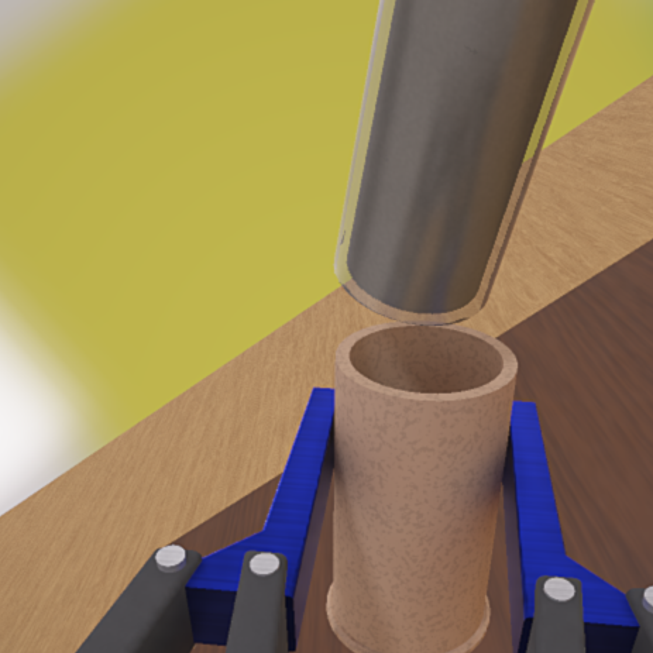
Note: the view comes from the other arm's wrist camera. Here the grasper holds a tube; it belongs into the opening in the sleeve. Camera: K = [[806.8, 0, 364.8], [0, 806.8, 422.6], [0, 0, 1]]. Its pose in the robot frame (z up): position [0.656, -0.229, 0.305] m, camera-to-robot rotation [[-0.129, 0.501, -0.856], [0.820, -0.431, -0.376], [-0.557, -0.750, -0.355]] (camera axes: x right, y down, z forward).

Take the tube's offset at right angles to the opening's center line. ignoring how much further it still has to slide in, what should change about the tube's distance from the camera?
make it farther
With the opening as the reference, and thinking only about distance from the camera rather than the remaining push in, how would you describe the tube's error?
Closer to the camera than the target
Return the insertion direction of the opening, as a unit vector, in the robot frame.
[0.00, -0.58, -0.81]
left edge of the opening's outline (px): (349, 352)
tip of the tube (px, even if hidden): (411, 278)
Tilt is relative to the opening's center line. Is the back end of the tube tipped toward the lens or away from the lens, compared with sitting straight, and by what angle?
Toward the lens, 15°
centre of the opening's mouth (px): (426, 357)
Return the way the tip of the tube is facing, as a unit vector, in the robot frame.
[-0.25, -0.70, -0.67]
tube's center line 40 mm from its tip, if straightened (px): (425, 34)
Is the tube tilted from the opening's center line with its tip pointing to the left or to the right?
left
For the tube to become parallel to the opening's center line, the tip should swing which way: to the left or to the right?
right
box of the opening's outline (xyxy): [349, 325, 503, 393]
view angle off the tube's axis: 55 deg
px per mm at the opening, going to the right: 5.1
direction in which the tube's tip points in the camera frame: [-0.17, 0.68, 0.72]
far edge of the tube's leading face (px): (417, 239)
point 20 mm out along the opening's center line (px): (433, 259)
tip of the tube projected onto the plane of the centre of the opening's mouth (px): (406, 365)
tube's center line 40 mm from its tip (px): (469, 57)
